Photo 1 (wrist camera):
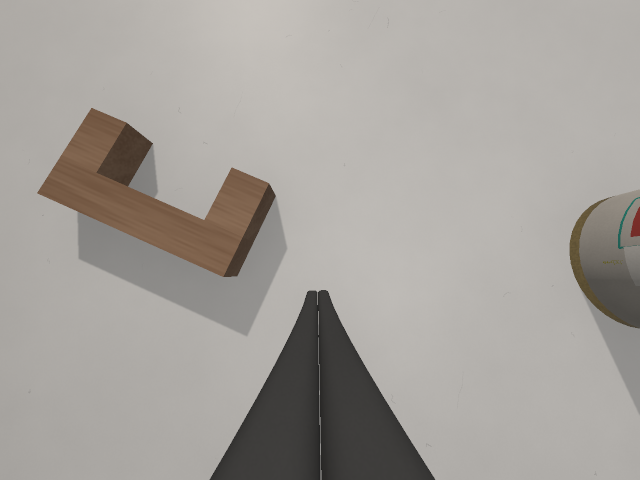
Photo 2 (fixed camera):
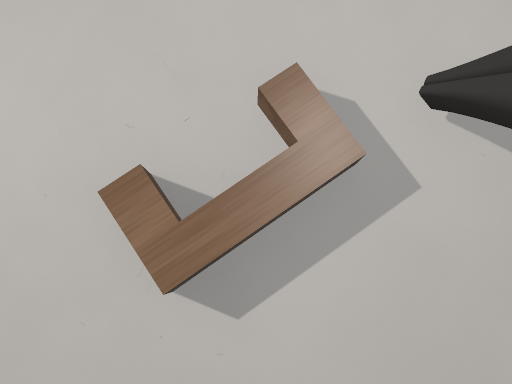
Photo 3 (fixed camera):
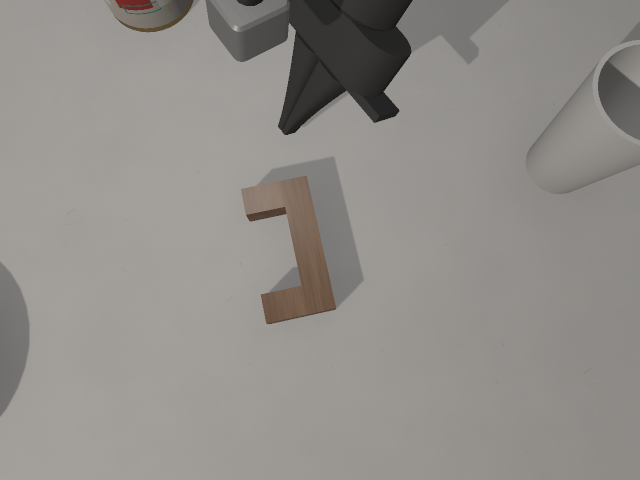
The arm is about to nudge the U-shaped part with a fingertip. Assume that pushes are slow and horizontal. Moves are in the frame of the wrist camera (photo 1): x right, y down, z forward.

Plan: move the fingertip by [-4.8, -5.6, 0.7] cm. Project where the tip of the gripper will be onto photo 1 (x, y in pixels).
[227, 190]

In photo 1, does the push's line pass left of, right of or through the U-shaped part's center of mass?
Right of it

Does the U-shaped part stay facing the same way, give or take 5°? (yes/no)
no
